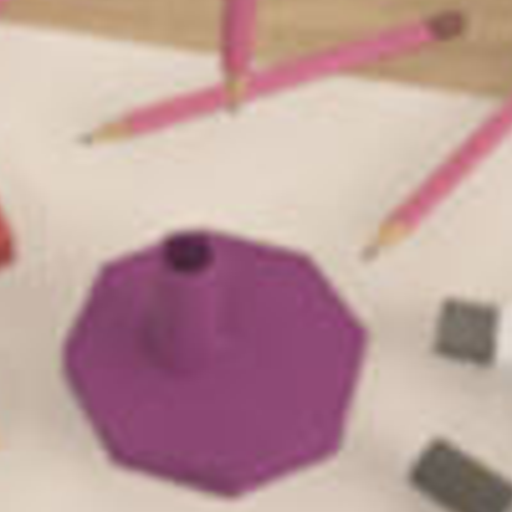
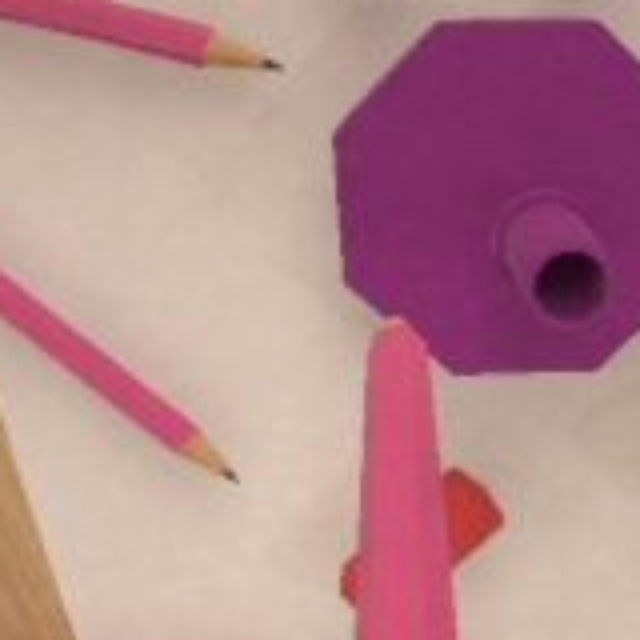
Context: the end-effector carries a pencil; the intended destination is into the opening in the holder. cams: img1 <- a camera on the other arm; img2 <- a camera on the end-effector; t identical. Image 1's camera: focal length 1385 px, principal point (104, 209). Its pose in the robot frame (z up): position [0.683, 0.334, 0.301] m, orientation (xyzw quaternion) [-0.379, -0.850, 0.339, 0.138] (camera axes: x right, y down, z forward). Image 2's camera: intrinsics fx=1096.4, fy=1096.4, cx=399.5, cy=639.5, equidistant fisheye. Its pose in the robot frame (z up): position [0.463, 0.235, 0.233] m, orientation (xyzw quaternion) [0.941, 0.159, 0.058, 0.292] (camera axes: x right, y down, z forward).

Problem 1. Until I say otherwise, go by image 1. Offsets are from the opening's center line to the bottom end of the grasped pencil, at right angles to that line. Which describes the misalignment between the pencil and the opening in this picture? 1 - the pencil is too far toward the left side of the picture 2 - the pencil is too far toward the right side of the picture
2
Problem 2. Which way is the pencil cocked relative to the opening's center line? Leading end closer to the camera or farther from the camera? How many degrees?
0°
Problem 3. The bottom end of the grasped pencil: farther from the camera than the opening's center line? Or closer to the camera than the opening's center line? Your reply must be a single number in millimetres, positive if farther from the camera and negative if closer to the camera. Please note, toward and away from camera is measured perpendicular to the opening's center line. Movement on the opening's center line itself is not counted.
+29.2
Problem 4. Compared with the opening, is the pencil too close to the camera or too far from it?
Too far
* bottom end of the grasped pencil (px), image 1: (232, 114)
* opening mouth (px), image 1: (186, 253)
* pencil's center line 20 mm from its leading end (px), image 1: (237, 52)
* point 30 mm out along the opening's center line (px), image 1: (189, 166)
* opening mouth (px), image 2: (571, 286)
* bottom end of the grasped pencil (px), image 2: (395, 317)
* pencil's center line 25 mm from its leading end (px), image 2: (397, 372)
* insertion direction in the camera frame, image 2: [-0.02, -0.57, 0.82]
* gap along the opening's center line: 19.1 mm
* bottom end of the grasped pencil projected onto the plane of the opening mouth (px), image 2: (394, 283)
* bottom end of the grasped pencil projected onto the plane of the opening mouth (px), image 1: (229, 169)
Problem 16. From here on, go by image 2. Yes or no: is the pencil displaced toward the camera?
Yes
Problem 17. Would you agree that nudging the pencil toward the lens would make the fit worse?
Yes
